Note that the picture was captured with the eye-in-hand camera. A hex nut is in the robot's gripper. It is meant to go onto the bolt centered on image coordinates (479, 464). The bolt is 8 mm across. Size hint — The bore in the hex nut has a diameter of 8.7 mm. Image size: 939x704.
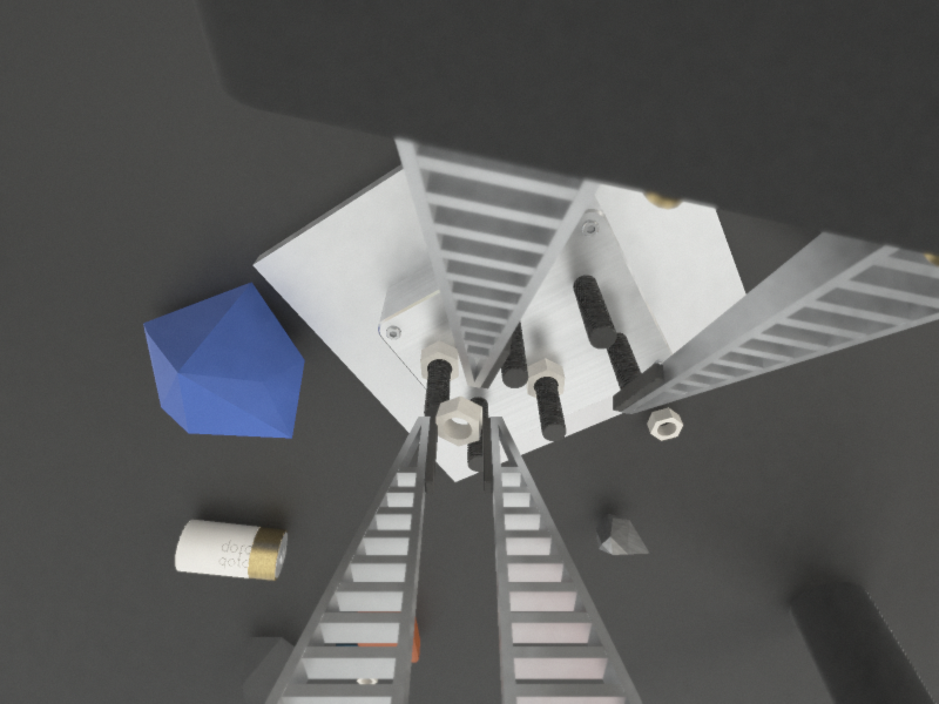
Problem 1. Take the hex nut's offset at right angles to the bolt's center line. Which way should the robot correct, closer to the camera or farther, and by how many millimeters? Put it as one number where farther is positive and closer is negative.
+24.0 mm

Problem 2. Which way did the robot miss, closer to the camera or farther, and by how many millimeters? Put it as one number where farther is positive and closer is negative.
-24.0 mm

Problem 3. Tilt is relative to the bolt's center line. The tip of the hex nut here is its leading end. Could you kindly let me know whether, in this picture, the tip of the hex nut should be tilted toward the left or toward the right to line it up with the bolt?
The tip should be tilted toward the left.

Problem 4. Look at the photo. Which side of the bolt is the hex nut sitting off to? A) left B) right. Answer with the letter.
A

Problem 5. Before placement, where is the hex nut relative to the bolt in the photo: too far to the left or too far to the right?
It's too far to the left.
